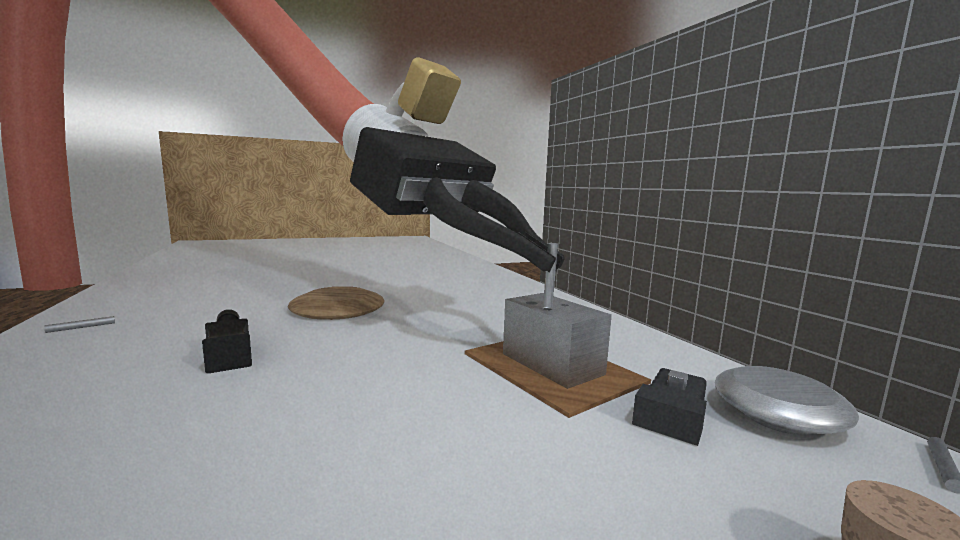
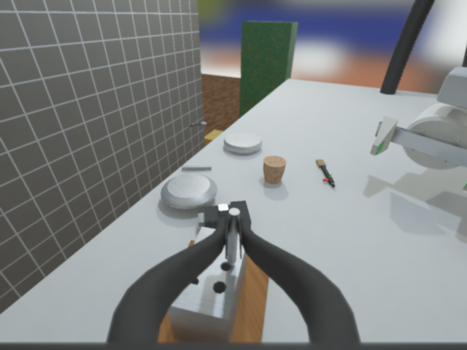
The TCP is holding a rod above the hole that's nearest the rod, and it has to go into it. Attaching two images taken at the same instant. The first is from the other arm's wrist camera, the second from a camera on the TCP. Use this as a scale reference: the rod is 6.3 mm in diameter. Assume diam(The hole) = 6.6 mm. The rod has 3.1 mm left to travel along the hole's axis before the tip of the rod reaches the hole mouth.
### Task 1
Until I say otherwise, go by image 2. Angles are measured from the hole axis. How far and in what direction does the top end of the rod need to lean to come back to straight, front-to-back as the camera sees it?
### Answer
2.6° toward the camera
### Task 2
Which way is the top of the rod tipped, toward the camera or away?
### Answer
away
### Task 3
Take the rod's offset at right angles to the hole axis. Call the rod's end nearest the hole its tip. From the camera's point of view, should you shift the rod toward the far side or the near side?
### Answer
The near side
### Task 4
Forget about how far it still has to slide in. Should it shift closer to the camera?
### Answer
Yes
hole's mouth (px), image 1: [547, 308]
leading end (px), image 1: [547, 306]
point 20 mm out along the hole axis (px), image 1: [549, 279]
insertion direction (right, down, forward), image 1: [-0.03, 0.98, 0.20]
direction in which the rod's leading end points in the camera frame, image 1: [-0.04, 0.97, 0.24]
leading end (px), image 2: [231, 260]
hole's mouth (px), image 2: [225, 266]
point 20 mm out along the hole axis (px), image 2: [225, 246]
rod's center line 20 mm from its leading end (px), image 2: [232, 238]
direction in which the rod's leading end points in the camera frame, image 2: [-0.04, 0.86, 0.51]
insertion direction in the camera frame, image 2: [-0.01, 0.84, 0.55]
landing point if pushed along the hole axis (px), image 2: [231, 263]
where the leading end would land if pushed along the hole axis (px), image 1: [547, 310]
